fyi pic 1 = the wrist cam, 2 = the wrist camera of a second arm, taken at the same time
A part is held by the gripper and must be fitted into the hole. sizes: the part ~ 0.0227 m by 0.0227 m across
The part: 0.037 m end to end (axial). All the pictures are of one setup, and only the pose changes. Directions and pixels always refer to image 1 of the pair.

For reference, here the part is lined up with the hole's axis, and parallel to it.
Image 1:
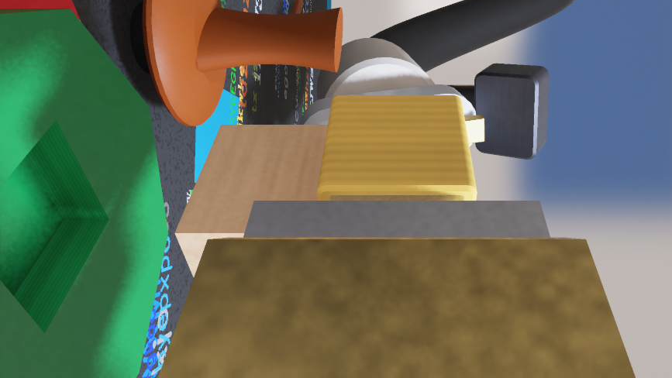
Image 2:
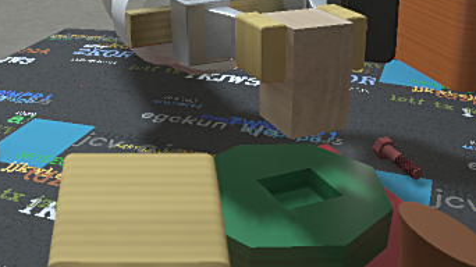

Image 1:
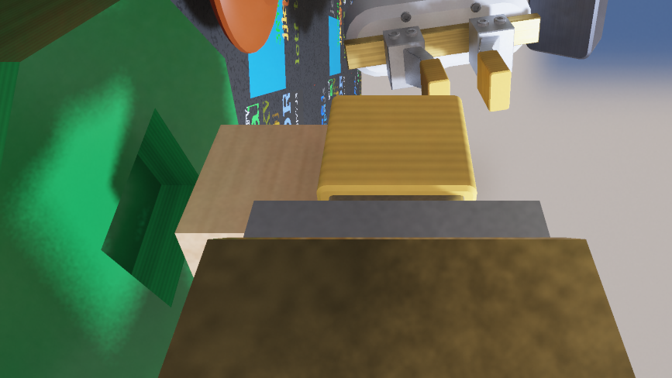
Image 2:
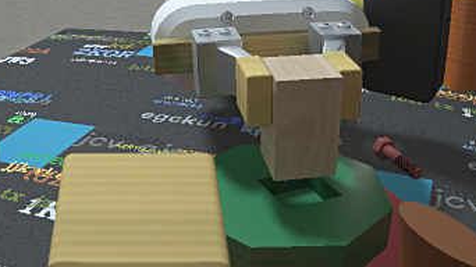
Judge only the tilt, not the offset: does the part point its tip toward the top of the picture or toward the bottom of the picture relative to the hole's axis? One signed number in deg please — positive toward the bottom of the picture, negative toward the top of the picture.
1
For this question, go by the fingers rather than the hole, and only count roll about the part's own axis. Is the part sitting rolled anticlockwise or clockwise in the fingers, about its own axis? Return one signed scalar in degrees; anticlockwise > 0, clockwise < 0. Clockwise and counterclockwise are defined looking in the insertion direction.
0
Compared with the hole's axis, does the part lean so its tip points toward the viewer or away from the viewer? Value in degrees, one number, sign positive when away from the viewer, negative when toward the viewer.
-2

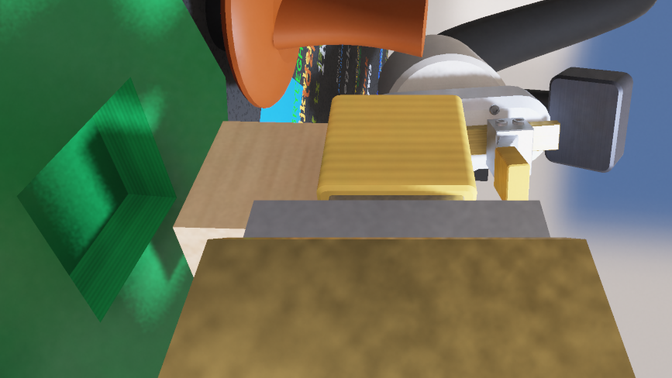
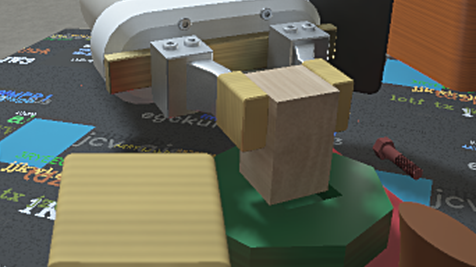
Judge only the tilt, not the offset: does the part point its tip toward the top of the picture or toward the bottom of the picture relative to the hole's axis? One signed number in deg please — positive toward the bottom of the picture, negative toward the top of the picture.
3
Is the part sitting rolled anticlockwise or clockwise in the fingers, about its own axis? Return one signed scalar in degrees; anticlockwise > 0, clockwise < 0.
0
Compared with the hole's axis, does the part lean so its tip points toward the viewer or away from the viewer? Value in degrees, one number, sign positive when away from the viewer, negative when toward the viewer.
-3
